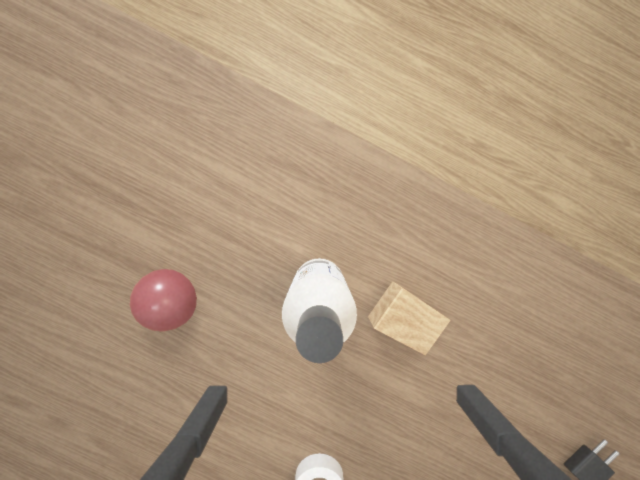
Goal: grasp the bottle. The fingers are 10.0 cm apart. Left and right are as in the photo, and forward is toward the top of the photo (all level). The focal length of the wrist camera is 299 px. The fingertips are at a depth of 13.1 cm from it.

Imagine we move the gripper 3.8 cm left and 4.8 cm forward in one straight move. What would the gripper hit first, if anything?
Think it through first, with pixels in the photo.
Path of the gripper's tip: (342, 393) to (254, 286)
Height above the table: 19.9 cm to 19.9 cm
Nothing is in the way.
Answer: Nothing

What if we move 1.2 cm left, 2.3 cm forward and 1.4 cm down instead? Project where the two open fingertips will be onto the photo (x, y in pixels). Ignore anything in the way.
(211, 331) and (419, 331)

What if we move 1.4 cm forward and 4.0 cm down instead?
(248, 330) and (424, 329)

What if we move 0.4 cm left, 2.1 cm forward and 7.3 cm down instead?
(254, 301) and (402, 301)

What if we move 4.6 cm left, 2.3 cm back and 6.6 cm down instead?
(188, 369) and (339, 368)
